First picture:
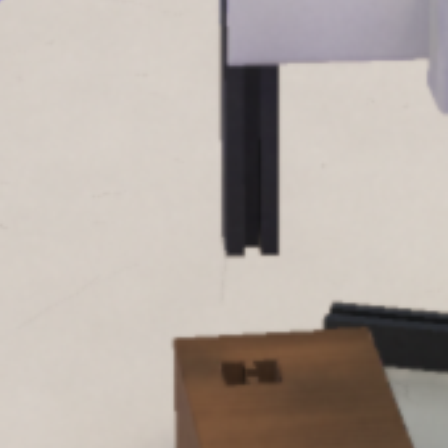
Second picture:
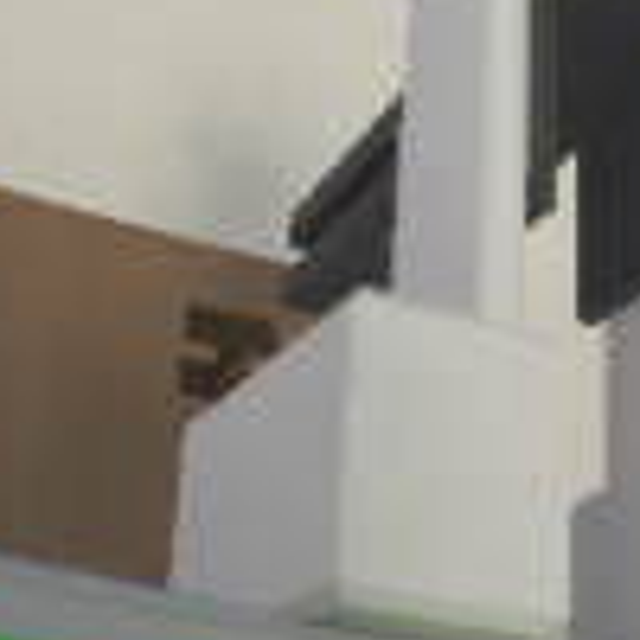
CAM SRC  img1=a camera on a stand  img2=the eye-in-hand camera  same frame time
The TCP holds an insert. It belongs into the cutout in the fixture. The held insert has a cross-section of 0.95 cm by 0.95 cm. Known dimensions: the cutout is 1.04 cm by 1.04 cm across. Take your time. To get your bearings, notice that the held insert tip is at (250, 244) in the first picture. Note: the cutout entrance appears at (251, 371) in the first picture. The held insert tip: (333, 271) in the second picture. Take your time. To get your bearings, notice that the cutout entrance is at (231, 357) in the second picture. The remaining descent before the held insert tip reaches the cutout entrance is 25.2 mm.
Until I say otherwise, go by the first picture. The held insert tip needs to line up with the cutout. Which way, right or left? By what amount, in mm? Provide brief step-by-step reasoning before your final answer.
Tip at (250, 244), cutout at (251, 371)
Gap along the axis ≈ 25.2 mm
Pushed straight in, it lands at (251, 371)
Its miss has a component of 0.1 px left
Scale that way ≈ 5.46 px/mm
Offset = 0.1 / 5.46 = 0.0 mm
So: 0.0 mm

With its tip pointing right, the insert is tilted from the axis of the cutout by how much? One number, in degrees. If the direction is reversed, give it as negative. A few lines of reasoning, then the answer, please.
Tip at (250, 244)
30 mm back along its center line: (249, 90)
If it were straight, that would be at (248, 86)
The difference has a component of 0.7 px right
At about 5.71 px/mm, that's 0.7 / 5.71 = 0.1 mm
Its back end leans asin(0.1 / 30) = 0° that way
So: 0

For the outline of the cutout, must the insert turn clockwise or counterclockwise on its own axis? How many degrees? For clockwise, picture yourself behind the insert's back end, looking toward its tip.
counterclockwise, 2°
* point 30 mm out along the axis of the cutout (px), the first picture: (249, 219)
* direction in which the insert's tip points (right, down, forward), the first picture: [-0.03, 0.87, 0.49]
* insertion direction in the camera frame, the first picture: [-0.02, 0.89, 0.45]
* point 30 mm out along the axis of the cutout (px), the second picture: (355, 252)
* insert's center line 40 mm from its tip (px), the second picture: (534, 71)
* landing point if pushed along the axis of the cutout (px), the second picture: (232, 357)

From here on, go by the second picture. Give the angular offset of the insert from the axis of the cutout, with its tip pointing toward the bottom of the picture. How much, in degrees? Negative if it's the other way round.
0
